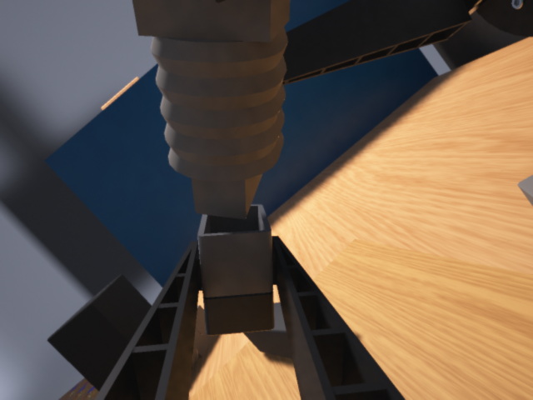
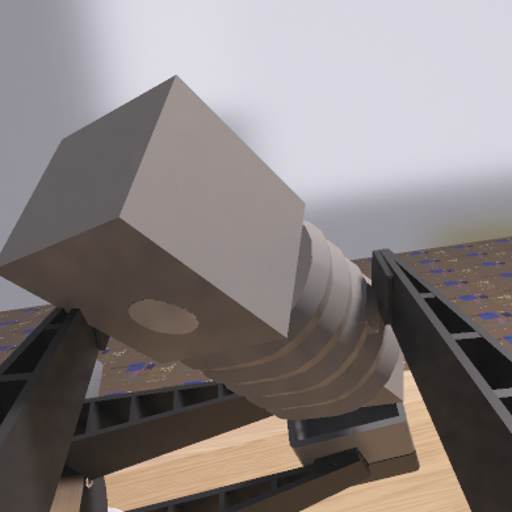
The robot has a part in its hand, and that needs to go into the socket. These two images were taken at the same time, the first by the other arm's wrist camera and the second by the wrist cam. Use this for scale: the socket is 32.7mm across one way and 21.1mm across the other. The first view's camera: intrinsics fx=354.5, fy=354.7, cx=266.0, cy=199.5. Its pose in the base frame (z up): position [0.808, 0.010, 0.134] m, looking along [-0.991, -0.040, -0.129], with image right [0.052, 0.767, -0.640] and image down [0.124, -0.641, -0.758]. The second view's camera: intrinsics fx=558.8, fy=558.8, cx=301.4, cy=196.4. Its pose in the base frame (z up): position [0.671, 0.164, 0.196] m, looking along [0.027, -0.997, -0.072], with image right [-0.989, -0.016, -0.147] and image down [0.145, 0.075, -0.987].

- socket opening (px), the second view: (341, 396)
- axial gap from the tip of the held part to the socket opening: 7.3 mm
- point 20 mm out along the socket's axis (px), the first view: (231, 166)
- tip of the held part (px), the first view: (231, 195)

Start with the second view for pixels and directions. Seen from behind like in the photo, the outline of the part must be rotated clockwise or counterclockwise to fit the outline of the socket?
counterclockwise

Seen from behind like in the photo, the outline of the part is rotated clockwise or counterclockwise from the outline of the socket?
clockwise

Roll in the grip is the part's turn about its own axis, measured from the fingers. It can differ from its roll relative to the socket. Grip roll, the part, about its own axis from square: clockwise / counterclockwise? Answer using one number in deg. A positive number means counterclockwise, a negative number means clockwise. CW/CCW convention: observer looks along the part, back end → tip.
-16.3
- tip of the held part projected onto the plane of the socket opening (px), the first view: (232, 212)
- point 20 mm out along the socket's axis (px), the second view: (327, 364)
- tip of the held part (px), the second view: (361, 377)
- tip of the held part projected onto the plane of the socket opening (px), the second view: (365, 389)

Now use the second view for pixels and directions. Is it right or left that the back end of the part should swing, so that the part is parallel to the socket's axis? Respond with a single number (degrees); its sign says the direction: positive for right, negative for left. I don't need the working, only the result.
+20.4
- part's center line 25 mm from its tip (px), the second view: (316, 344)
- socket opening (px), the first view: (234, 218)

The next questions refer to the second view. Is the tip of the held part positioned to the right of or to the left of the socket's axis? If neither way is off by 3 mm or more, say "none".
right
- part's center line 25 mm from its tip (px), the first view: (228, 137)
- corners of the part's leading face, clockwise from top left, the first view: (220, 174), (260, 178), (245, 219), (197, 213)
